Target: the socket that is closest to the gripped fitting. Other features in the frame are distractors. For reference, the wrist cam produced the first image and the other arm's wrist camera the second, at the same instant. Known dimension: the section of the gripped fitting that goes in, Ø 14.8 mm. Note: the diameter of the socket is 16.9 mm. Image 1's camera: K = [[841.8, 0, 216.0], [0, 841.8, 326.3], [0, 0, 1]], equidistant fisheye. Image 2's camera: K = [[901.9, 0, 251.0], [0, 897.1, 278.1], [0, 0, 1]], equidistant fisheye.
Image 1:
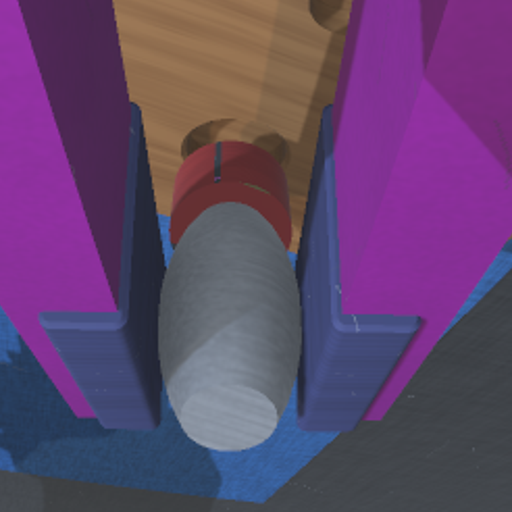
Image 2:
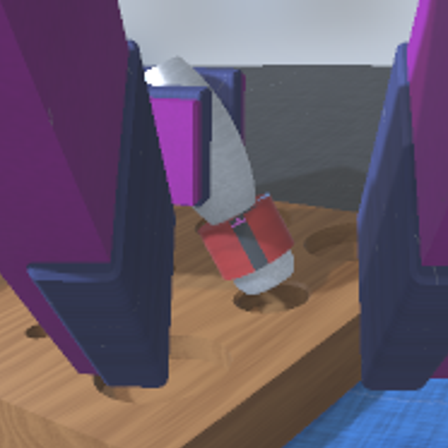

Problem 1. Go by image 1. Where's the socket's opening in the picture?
x=235, y=154

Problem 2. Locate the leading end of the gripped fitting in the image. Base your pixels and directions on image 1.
x=231, y=172

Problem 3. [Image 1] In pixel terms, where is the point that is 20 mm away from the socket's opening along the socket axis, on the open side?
x=229, y=254

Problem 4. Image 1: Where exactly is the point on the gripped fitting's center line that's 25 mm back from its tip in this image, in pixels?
x=230, y=261

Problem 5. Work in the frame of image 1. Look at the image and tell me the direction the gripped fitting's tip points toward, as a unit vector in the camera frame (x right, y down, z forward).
[0.02, -0.66, 0.76]

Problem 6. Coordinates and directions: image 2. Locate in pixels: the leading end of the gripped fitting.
x=270, y=281

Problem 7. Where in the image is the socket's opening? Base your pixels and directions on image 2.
x=272, y=295

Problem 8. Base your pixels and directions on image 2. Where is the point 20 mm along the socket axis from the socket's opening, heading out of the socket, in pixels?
x=264, y=215

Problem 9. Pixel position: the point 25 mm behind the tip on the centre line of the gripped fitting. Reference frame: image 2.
x=219, y=186

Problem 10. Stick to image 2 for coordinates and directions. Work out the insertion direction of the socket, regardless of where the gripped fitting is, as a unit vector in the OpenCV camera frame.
[0.11, 0.92, 0.39]

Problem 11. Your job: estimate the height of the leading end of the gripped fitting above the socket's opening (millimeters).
3.9

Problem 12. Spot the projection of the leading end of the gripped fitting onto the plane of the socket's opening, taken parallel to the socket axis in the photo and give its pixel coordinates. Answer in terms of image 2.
x=272, y=296

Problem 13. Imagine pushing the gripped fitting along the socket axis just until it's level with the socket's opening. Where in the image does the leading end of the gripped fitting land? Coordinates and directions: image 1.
x=232, y=153

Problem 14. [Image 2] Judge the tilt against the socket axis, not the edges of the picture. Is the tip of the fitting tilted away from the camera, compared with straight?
No

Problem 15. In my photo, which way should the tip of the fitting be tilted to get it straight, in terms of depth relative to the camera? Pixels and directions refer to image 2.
Away from the camera

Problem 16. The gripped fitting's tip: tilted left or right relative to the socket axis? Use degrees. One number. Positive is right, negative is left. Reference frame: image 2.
+21.2

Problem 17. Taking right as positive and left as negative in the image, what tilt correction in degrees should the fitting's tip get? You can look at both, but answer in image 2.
-21.2°

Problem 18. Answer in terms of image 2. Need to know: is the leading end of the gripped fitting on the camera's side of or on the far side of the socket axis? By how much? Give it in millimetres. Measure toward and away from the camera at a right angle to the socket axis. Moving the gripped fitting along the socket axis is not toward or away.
0.5 mm to the camera's side

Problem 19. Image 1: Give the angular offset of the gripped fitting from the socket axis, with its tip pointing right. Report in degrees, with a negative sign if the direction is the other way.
-1.7
